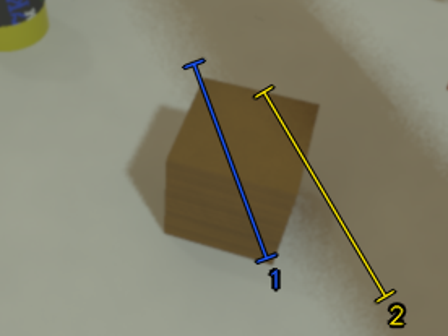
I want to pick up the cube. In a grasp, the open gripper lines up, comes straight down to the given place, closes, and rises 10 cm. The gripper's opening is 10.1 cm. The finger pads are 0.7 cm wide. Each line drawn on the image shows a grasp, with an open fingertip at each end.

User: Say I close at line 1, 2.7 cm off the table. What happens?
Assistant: It's held firmly, and lifts cleanly.
